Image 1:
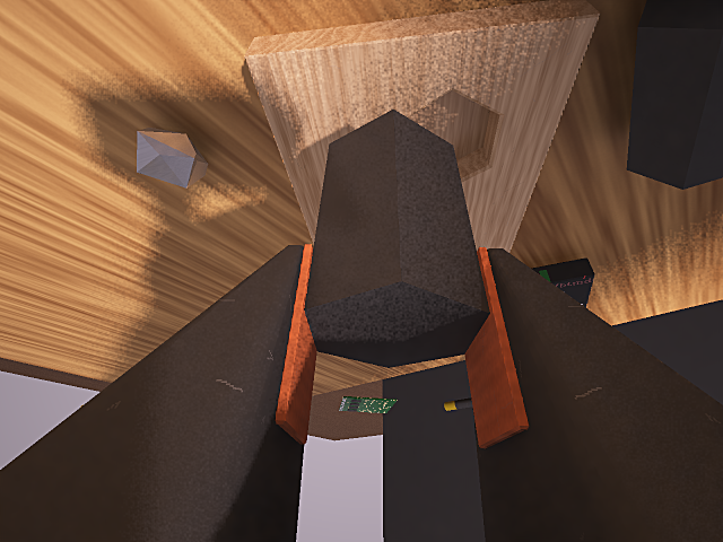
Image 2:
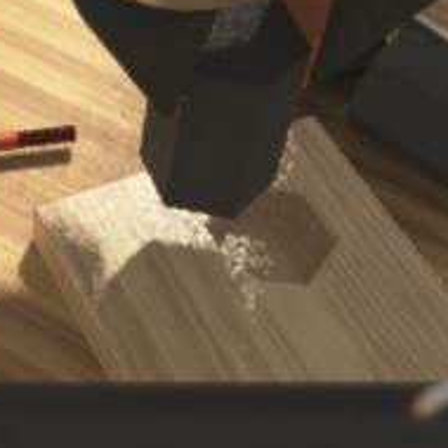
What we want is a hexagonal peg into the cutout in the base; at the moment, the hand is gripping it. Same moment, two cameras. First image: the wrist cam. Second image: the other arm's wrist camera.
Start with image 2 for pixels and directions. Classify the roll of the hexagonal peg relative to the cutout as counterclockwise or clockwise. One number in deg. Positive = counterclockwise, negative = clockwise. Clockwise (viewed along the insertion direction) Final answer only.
-6
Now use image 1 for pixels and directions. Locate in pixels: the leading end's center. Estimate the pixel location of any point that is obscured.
(389, 174)
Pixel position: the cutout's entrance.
(446, 147)
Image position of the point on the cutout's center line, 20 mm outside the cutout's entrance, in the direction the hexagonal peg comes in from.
(455, 192)
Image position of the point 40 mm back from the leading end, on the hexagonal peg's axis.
(393, 325)
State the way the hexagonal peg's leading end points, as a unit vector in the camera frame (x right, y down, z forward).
[0.02, -0.82, 0.58]
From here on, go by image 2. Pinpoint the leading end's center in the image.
(206, 167)
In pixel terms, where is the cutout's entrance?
(272, 232)
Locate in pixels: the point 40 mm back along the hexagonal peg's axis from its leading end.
(234, 40)
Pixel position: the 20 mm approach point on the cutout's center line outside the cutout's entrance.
(288, 180)
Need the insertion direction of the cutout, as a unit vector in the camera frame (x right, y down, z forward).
[-0.08, 0.65, 0.75]
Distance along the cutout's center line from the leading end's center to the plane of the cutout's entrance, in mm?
22.3 mm
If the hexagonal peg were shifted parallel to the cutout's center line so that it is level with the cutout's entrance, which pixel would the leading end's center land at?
(193, 225)
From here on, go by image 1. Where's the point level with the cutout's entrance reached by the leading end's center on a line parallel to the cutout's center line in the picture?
(387, 123)
